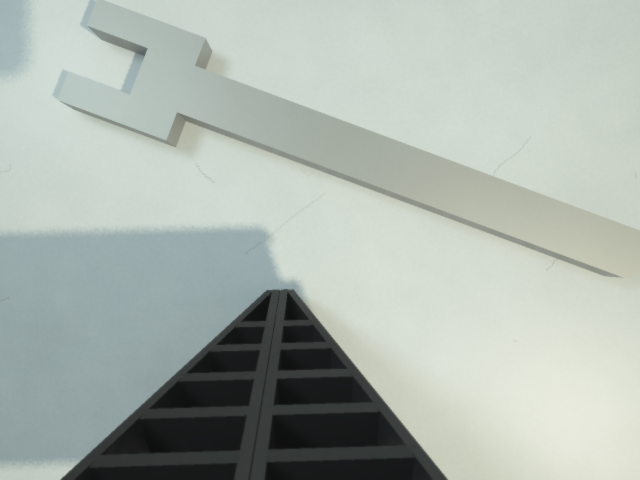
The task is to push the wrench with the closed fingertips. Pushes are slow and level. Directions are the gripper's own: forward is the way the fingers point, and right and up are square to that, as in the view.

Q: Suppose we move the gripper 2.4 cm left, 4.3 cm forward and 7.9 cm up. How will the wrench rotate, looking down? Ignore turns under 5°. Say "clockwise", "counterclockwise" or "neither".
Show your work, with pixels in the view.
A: The push goes from (281, 311) to (191, 0).
In the view, it goes mostly up.
The center of mass is at (333, 147).
The push's line passes left of the center of mass.
Pushing up, left of the center of mass, turns it clockwise.
Answer: clockwise
